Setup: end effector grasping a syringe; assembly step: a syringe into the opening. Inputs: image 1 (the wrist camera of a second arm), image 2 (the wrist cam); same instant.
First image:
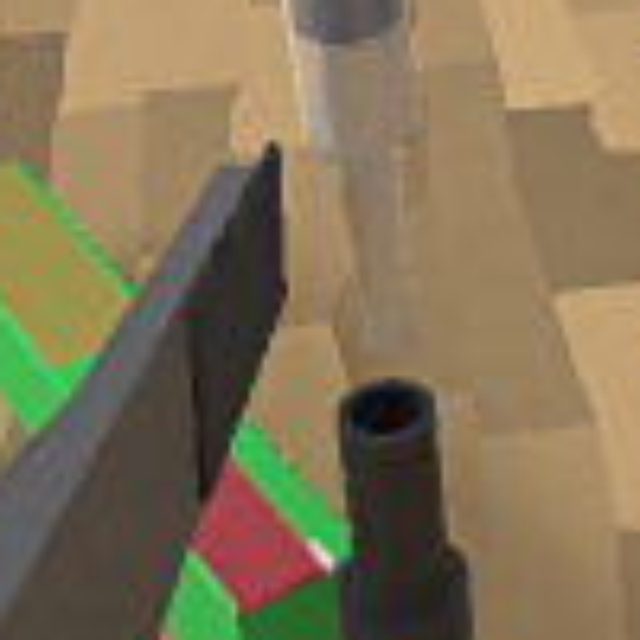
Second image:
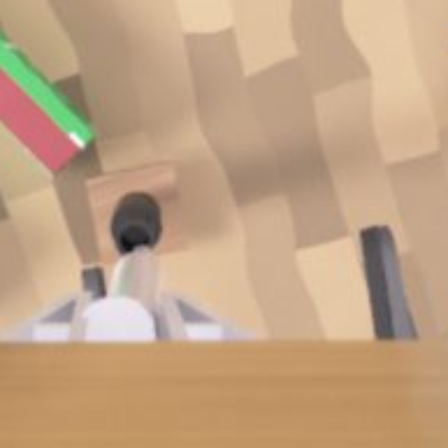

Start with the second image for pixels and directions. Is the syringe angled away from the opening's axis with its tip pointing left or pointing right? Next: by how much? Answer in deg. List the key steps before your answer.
Tip at (142, 254)
50 mm back along its center line: (133, 304)
If it were straight, that would be at (140, 295)
The difference has a component of 6.8 px left
At about 5.29 px/mm, that's 6.8 / 5.29 = 1.3 mm
Its tail end leans asin(1.3 / 50) = 1° that way, so its tip points right
So: 1 degree right
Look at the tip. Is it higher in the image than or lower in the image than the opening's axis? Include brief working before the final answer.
Tip at (142, 254), opening at (134, 240)
Gap along the axis ≈ 10.3 mm
Pushed straight in, it lands at (142, 248)
Its miss has a component of 8.1 px down in the image
Scale that way ≈ 4.02 px/mm
Offset = 8.1 / 4.02 = 2.0 mm
So: Lower
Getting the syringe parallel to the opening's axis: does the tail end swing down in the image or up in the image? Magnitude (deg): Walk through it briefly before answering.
Tip at (142, 254)
50 mm back along its center line: (133, 304)
If it were straight, that would be at (140, 295)
The difference has a component of 8.6 px down in the image
At about 5.19 px/mm, that's 8.6 / 5.19 = 1.7 mm
Its tail end leans asin(1.7 / 50) = 2° that way, so its tip points up in the image
So: 2 degrees up
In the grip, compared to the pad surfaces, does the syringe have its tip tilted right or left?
Right
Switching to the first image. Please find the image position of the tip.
(392, 340)
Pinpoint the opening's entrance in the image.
(385, 410)
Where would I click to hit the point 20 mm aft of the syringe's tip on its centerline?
(368, 166)
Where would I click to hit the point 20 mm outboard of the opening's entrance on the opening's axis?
(369, 242)
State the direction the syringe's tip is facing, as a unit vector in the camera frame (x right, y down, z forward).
[0.05, 0.87, 0.48]
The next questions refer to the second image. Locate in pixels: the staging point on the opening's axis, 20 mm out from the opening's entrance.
(133, 252)
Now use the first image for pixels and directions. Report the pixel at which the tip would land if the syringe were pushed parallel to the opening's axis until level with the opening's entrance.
(400, 425)
